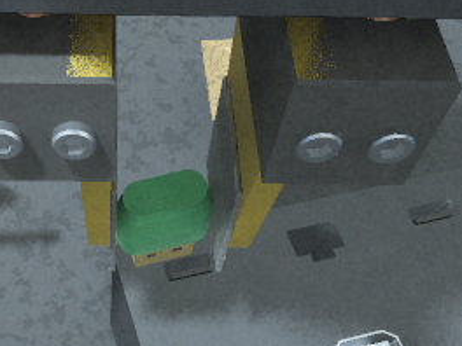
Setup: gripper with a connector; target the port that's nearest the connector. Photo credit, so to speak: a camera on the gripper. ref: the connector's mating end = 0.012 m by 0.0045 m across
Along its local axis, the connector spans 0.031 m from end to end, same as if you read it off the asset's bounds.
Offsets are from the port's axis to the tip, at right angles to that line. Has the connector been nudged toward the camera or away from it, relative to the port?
Toward it
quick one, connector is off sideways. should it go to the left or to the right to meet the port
to the right
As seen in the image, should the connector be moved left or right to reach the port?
Right
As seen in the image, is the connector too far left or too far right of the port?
Too far left
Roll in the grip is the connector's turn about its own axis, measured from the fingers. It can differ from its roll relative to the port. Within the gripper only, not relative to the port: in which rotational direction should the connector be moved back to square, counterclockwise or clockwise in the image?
Clockwise
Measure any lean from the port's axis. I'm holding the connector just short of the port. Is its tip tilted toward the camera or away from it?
Away from the camera.
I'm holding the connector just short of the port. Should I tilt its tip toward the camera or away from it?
Toward the camera.
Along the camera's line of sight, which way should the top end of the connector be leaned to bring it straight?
Away from the camera
